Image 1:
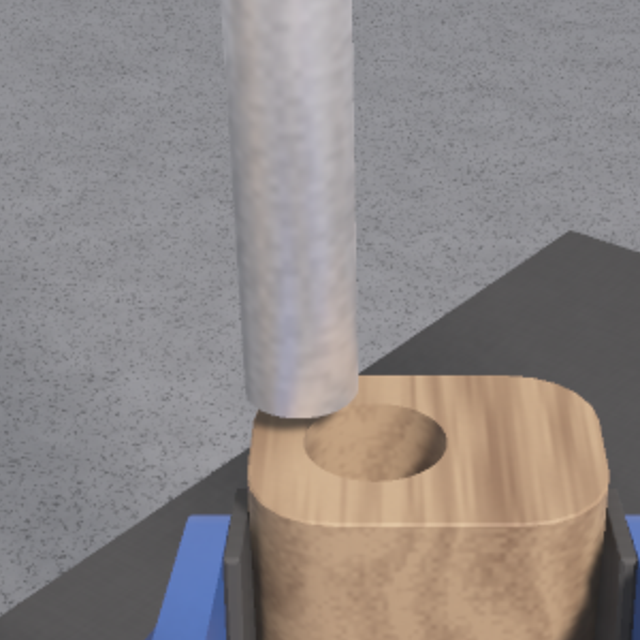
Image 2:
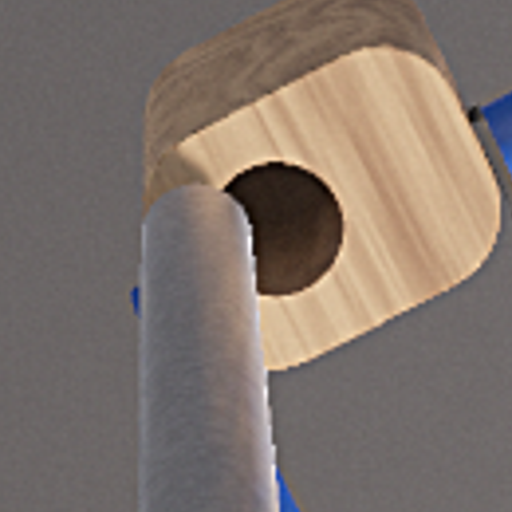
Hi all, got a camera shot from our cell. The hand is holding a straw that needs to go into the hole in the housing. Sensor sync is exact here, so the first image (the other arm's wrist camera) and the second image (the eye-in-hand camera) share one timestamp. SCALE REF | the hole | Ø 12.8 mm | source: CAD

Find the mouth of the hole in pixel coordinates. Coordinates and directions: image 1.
[375, 441]

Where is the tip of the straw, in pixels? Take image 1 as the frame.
[301, 387]

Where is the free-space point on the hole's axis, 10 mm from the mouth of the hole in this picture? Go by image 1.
[375, 343]

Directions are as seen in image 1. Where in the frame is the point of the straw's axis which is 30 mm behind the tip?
[288, 66]

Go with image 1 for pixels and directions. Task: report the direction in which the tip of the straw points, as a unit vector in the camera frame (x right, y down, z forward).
[0.01, 0.81, 0.58]

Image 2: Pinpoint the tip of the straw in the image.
[196, 238]

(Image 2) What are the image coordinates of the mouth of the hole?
[275, 229]

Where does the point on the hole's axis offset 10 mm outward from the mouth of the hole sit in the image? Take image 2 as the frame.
[279, 257]

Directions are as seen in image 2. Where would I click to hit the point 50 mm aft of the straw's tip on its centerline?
[203, 410]

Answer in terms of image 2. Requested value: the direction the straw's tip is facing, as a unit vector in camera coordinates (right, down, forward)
[-0.02, -0.45, 0.89]

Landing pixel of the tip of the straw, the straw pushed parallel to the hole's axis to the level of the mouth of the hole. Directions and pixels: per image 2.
[195, 228]

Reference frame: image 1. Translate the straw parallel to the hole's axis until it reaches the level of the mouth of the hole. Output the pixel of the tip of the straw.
[302, 420]

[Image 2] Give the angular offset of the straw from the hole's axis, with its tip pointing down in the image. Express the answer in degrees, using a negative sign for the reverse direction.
-1

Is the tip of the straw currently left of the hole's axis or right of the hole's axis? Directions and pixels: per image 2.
Left

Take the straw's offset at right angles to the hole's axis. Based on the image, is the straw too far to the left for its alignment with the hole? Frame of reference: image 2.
Yes

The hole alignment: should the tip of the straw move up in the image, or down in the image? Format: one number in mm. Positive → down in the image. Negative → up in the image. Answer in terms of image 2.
0.1
